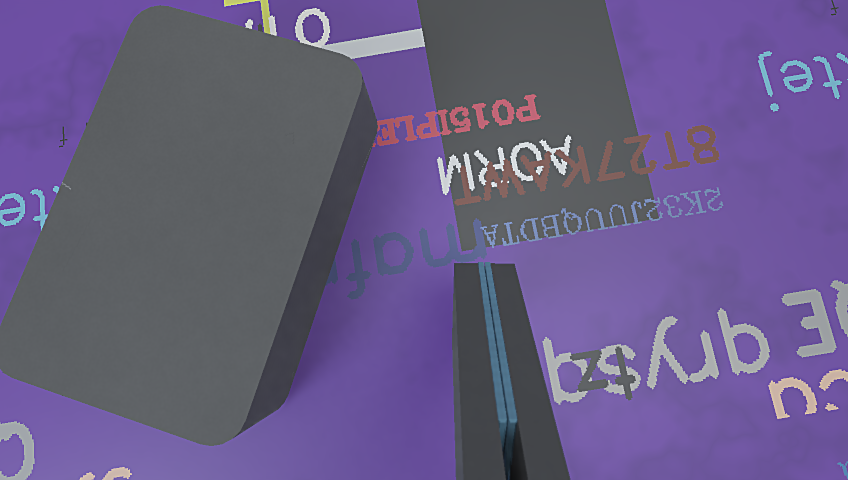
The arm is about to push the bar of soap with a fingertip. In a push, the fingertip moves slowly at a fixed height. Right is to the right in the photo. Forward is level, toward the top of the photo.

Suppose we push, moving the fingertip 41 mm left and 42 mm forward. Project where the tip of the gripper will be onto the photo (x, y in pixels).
(315, 133)

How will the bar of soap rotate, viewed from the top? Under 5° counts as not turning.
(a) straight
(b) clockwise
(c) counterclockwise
c

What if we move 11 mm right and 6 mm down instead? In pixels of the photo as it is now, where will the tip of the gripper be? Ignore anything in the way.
(523, 301)

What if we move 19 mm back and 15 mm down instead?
(477, 373)
